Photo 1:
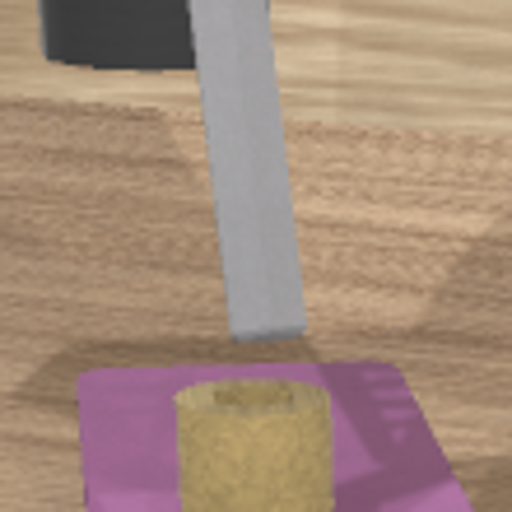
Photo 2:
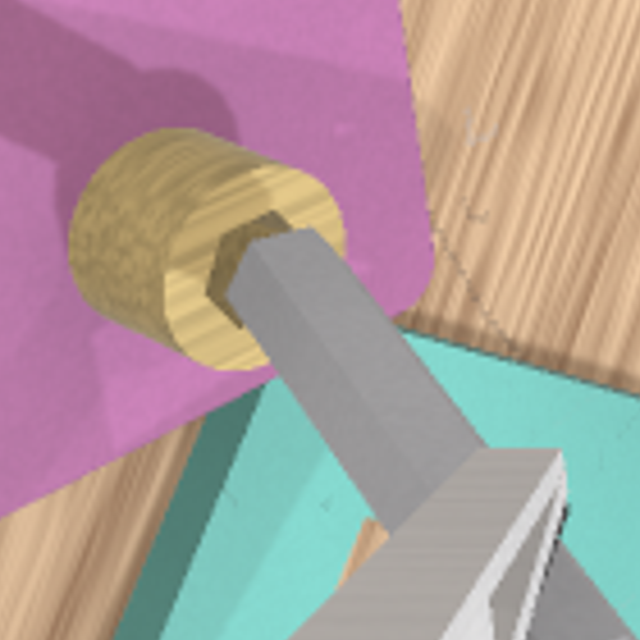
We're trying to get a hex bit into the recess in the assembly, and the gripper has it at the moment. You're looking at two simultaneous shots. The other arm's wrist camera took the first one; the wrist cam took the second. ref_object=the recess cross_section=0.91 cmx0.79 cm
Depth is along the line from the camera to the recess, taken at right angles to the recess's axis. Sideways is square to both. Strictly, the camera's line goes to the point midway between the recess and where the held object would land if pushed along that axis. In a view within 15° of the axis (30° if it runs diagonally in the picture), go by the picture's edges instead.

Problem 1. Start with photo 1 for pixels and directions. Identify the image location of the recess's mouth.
(253, 396)

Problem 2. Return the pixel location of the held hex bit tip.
(269, 337)

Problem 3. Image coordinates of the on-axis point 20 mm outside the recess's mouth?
(245, 193)

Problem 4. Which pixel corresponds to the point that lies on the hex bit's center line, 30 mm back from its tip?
(231, 32)

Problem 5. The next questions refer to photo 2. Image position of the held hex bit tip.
(284, 276)

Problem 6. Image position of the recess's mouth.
(257, 269)

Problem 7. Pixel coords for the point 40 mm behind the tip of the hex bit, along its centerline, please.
(505, 579)

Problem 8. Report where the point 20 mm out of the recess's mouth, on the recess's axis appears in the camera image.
(441, 350)

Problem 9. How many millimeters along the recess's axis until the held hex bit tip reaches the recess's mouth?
5.5 mm

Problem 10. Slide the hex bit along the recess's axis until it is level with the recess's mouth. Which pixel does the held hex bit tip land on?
(235, 254)

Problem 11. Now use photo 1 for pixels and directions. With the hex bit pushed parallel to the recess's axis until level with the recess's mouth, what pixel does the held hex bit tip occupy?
(271, 392)

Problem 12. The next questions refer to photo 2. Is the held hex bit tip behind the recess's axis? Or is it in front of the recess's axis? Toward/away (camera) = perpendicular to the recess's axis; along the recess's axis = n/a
In front

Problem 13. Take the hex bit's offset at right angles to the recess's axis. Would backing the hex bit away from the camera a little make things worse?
No

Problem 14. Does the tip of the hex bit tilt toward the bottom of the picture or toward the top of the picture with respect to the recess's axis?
Up

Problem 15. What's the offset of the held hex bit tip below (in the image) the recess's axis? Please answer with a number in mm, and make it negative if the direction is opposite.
-0.3

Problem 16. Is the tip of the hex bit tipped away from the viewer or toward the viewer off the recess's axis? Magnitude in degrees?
Away, 12.0°

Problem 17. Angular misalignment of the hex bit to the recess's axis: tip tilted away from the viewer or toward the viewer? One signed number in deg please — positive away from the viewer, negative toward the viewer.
+12.0
